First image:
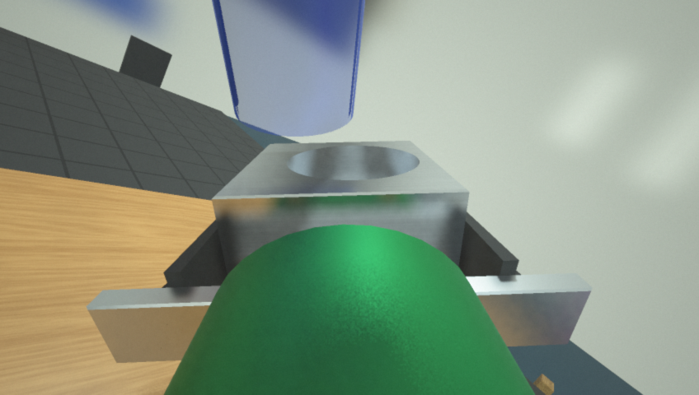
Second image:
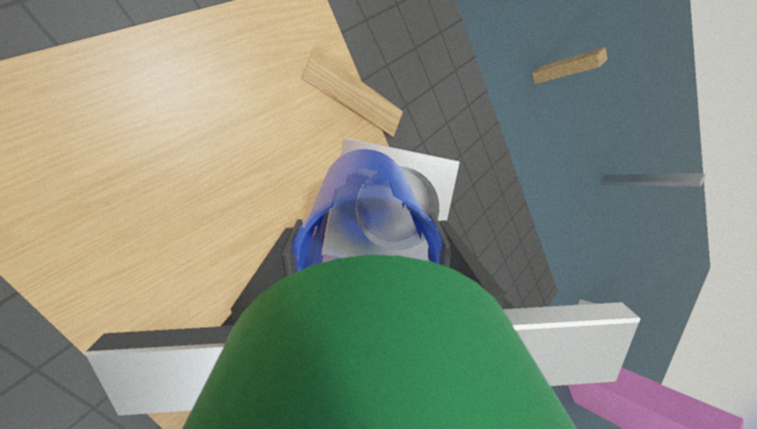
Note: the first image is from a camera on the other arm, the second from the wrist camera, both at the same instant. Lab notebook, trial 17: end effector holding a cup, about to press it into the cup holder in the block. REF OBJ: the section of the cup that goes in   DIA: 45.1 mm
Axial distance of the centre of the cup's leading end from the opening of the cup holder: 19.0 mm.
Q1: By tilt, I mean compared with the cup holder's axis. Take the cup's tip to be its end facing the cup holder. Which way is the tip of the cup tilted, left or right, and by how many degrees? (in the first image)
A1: Left, 3.7 degrees

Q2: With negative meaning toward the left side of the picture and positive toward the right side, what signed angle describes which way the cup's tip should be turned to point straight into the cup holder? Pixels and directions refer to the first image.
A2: +3.7°

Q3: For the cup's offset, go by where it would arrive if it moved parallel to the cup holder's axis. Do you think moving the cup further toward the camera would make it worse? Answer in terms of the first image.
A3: No

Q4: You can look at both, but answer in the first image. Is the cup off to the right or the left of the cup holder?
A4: It's off to the left.

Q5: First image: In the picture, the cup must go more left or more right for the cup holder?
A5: More right

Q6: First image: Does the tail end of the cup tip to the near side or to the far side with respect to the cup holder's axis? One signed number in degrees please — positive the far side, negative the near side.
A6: -18.1

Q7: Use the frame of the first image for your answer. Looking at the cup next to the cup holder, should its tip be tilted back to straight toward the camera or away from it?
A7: Its tip should be tilted back toward the camera.
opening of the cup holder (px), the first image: (352, 159)
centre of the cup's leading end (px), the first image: (295, 108)
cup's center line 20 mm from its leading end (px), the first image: (293, 53)
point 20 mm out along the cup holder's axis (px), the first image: (352, 106)
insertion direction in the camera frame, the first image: [0.02, 0.93, 0.38]
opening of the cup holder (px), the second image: (398, 208)
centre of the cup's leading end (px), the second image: (365, 190)
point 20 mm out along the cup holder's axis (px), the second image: (401, 211)
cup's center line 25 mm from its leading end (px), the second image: (365, 208)
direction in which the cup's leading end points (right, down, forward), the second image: [-0.05, -0.40, 0.91]
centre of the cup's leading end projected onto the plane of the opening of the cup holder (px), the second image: (365, 189)
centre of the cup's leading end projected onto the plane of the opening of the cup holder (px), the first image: (299, 156)

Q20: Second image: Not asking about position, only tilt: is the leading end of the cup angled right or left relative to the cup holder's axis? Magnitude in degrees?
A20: left, 1.1°

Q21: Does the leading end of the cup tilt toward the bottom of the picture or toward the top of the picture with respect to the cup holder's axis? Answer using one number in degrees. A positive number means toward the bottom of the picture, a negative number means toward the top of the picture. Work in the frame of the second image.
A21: -18.5

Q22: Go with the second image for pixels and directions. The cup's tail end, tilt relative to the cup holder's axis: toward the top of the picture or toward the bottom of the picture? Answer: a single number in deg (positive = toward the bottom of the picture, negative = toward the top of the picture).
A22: 18.5
